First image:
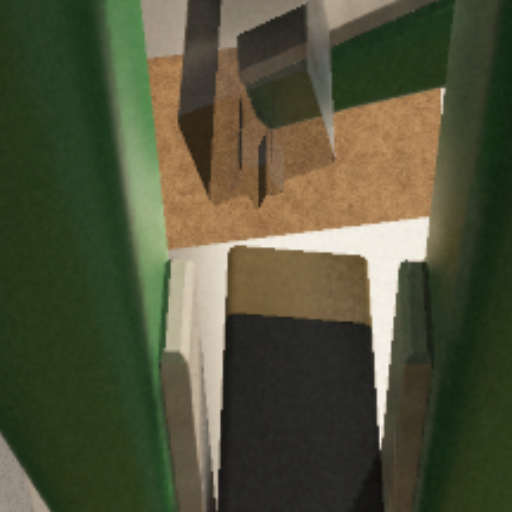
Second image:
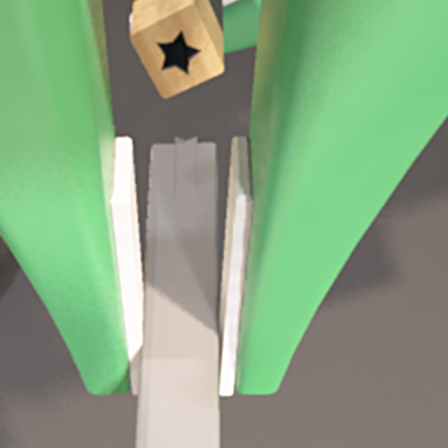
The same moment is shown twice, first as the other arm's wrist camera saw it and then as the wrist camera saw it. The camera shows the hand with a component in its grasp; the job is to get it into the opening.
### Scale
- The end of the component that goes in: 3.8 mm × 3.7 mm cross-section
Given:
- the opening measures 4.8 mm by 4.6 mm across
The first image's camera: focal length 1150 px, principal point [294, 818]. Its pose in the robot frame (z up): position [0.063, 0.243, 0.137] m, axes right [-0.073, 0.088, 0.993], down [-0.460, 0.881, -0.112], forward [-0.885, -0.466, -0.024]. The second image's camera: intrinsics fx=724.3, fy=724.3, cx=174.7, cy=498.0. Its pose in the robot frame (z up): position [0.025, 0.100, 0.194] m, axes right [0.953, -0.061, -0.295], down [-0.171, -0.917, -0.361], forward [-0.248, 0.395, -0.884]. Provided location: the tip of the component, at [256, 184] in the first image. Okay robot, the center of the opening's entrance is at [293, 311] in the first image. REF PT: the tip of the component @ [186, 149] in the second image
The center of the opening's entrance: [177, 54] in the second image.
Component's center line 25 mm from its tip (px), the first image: [259, 5]
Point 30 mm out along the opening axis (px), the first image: [290, 64]
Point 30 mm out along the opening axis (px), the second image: [171, 245]
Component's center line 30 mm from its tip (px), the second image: [181, 371]
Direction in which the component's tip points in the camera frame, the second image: [0.02, -0.90, 0.44]
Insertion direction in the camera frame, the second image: [0.02, -0.90, 0.44]
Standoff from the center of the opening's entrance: 0.0134 m
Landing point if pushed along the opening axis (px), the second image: [188, 72]
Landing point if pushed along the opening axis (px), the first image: [254, 306]
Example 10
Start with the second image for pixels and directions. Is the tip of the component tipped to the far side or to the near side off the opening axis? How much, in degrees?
0°
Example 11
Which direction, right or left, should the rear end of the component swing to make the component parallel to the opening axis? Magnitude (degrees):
0°
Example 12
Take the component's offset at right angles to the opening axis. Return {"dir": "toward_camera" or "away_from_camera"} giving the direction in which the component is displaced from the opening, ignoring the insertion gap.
{"dir": "away_from_camera"}
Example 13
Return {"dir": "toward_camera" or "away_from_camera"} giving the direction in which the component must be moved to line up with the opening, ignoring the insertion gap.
{"dir": "toward_camera"}
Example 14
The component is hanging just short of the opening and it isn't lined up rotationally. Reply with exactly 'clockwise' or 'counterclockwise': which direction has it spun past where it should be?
clockwise
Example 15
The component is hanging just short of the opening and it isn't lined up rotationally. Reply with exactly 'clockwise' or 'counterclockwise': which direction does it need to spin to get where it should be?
counterclockwise
